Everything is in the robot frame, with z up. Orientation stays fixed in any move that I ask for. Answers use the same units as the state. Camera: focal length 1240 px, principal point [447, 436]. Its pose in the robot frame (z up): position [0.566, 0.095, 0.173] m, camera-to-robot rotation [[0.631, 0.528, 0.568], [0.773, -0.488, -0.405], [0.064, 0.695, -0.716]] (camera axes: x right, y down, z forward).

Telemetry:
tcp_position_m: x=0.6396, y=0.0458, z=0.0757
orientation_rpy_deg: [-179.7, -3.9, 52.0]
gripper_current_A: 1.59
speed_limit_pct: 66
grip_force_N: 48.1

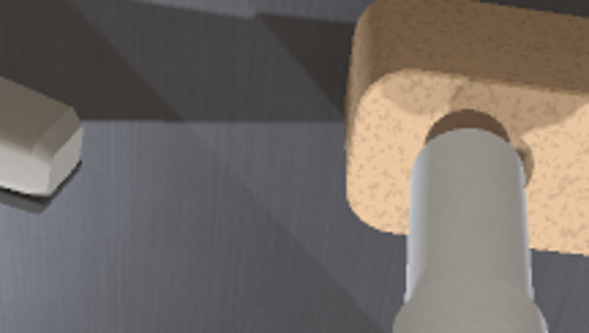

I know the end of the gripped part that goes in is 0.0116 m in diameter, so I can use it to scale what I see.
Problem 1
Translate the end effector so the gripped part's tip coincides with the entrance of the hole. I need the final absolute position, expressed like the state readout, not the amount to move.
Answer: x=0.6466, y=0.0446, z=0.0713

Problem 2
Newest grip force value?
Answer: 48.1 N

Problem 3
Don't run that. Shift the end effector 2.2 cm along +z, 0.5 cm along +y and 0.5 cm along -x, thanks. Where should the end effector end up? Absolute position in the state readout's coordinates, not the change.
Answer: x=0.6346, y=0.0508, z=0.0977
